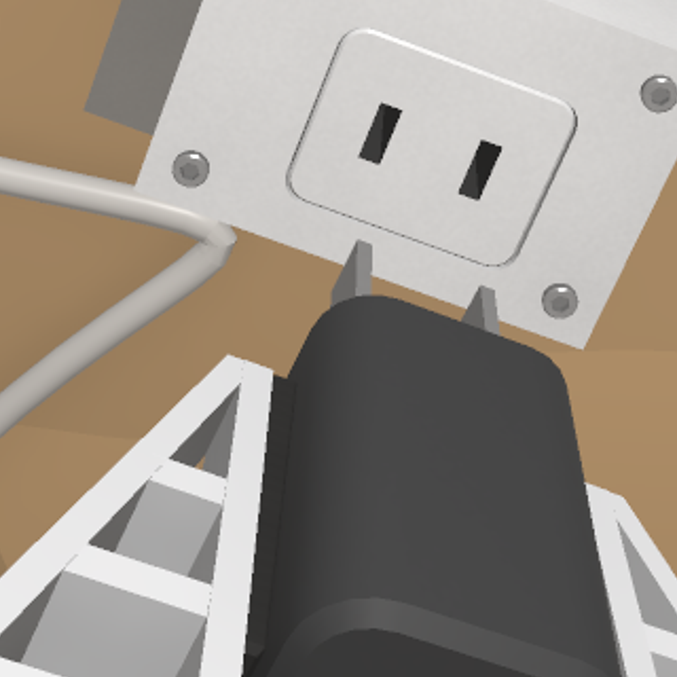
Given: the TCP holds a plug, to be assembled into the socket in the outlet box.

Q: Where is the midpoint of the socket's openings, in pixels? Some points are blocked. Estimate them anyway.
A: x=430, y=152

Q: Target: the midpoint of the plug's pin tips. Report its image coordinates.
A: x=412, y=288

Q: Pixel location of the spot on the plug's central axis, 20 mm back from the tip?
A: x=417, y=426

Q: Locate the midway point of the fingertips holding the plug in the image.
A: x=412, y=459

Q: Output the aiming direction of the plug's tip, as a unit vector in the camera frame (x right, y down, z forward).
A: [-0.02, -0.39, 0.92]

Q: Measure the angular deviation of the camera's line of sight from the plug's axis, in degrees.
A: 34

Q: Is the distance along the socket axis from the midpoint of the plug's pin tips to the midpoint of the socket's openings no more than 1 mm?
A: No

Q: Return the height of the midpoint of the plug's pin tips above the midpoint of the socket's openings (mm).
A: 34

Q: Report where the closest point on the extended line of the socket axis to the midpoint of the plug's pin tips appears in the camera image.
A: x=430, y=296

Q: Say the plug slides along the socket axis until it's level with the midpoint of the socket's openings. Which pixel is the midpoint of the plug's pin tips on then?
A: x=415, y=145

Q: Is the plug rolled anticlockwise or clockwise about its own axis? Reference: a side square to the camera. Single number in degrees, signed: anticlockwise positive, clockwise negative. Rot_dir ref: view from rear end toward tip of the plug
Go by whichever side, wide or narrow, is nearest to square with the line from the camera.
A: -26

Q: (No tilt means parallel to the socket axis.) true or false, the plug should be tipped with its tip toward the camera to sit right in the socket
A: false

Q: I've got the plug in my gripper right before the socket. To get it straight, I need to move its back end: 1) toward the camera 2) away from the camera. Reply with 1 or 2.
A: 1

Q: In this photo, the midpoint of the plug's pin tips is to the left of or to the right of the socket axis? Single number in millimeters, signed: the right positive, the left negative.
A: -2

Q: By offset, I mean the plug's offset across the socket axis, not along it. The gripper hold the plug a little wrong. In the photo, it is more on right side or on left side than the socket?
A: Left side

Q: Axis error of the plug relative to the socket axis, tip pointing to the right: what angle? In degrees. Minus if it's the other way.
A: -2

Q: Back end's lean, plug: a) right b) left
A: a

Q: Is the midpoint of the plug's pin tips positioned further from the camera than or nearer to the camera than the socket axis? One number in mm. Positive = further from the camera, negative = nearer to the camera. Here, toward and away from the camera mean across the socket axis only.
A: -1

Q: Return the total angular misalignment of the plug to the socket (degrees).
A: 5
